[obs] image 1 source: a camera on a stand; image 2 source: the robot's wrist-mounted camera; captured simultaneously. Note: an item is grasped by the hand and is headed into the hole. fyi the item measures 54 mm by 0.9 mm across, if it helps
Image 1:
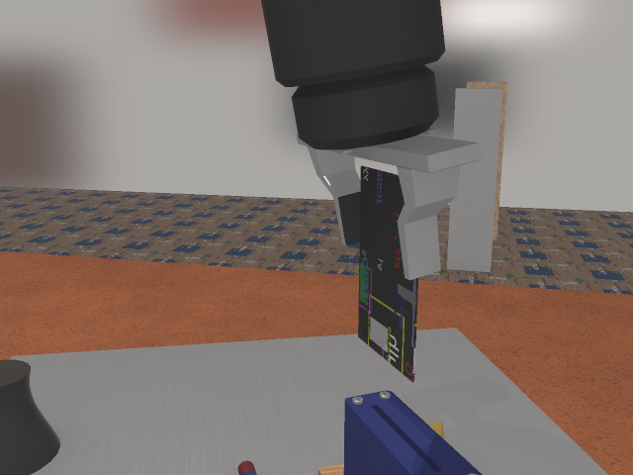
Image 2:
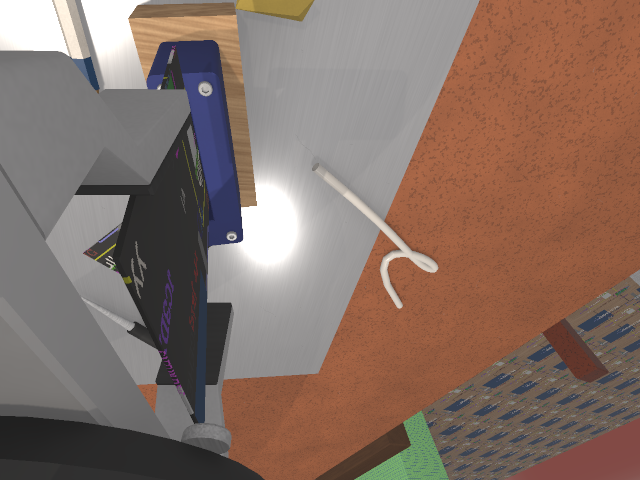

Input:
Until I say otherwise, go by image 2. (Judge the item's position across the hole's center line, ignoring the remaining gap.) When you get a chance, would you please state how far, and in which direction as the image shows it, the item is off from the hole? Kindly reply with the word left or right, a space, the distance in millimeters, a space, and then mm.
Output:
left 3 mm

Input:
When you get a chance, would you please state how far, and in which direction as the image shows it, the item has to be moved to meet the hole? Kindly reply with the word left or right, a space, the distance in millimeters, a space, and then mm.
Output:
right 3 mm

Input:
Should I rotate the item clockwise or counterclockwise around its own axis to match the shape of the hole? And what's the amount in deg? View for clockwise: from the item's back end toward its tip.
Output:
0°

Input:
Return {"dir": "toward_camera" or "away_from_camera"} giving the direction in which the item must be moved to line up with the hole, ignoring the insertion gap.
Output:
{"dir": "away_from_camera"}

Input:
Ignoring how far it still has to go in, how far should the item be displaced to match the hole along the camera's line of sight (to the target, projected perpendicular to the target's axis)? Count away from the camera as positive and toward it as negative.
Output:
+27 mm
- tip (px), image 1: [383, 358]
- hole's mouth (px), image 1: [403, 434]
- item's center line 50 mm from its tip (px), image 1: [386, 253]
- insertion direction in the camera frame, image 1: [0.00, 0.97, 0.23]
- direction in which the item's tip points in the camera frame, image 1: [0.00, 0.97, 0.23]
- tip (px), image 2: [193, 134]
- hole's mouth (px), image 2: [198, 169]
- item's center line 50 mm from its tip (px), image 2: [184, 232]
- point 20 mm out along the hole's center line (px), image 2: [197, 196]
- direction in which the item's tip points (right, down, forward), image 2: [-0.19, -0.67, 0.72]
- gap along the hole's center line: 23 mm
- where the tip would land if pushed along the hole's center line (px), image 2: [196, 106]
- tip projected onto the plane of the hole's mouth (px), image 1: [382, 404]
